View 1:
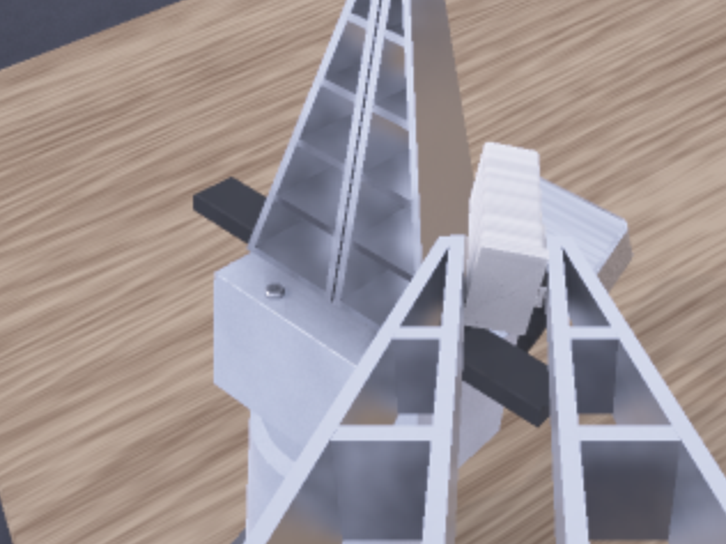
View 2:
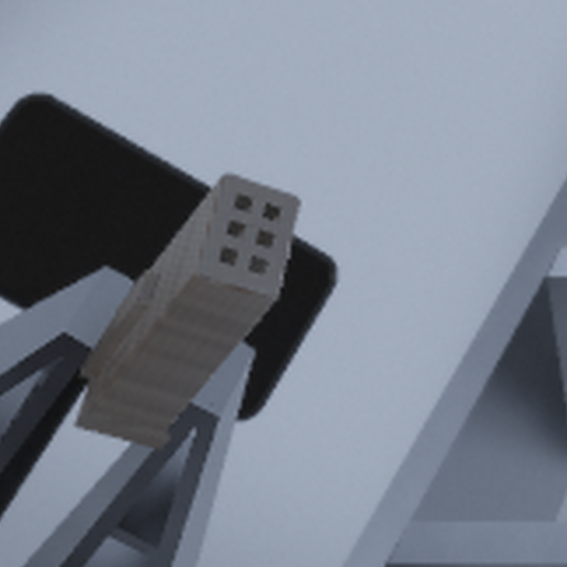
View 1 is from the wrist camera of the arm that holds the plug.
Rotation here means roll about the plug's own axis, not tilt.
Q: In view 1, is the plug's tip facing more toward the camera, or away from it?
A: away

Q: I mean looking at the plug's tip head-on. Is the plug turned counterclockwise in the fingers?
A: yes

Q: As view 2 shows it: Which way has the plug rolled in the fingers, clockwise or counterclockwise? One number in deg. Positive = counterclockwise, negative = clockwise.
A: 13

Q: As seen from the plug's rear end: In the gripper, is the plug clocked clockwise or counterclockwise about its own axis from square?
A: clockwise

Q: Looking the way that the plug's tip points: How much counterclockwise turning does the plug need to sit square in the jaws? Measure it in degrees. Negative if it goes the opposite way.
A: 13
